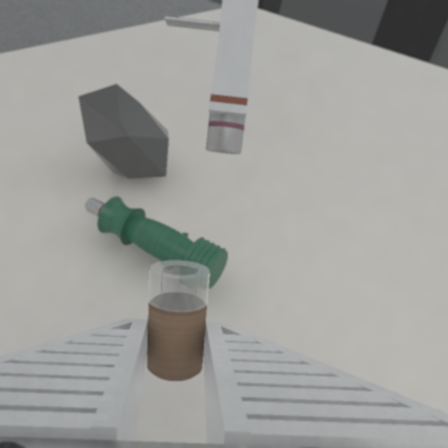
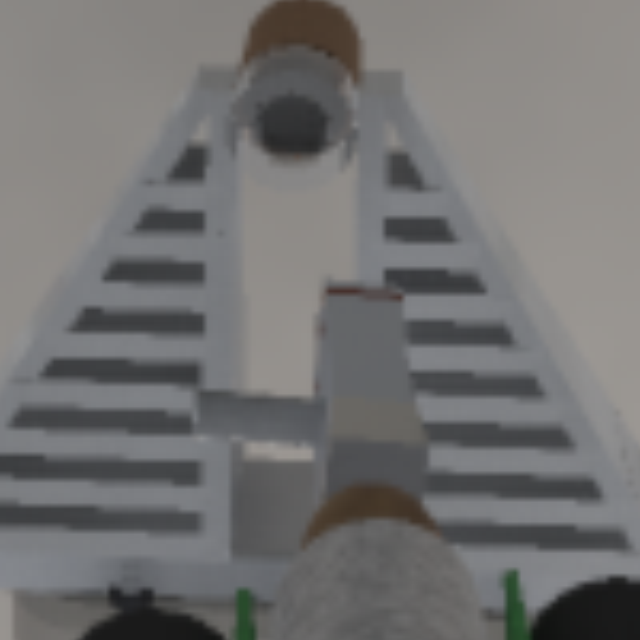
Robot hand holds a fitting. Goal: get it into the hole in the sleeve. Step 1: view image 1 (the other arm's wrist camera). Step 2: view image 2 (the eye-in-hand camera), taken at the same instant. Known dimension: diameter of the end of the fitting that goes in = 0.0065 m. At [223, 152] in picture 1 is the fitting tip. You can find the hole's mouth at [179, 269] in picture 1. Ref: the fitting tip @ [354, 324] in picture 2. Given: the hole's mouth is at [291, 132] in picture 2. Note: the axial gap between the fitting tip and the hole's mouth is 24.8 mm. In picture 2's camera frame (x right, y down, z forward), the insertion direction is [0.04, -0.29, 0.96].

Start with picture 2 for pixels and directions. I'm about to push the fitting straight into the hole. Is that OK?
Not yet. Swing the fitting's back end 2 degrees to the left and 8 degrees further from the camera, pivoting on its tip. Move the fitting 7.2 mm to the left and 6.3 mm nearer to the camera. Then slide it straight in.
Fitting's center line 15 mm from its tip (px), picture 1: [233, 63]
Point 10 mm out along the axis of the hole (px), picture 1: [182, 222]
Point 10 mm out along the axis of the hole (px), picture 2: [285, 175]
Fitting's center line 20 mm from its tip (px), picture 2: [362, 425]
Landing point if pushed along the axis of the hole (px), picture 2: [360, 198]
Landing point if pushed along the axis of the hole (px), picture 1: [213, 281]
